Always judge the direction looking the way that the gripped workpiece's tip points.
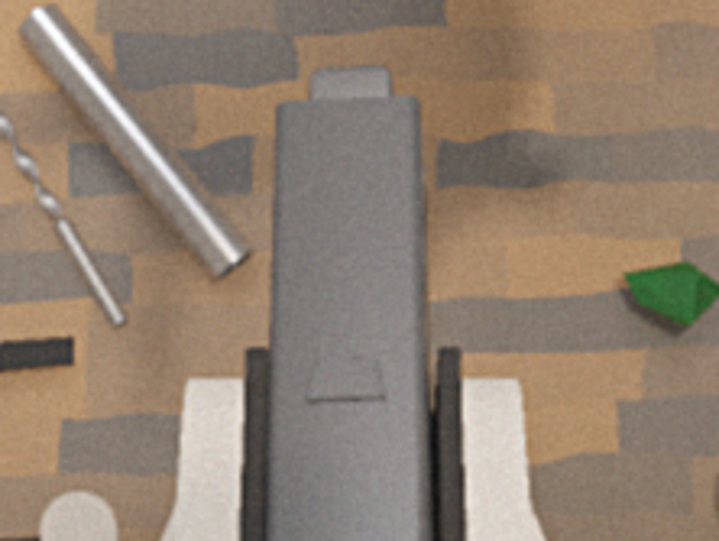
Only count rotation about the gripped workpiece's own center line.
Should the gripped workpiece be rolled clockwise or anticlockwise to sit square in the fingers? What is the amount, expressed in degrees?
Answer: 4° clockwise
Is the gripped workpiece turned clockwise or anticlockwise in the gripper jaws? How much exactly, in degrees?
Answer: 4° anticlockwise
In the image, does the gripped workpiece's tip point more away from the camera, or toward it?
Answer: away
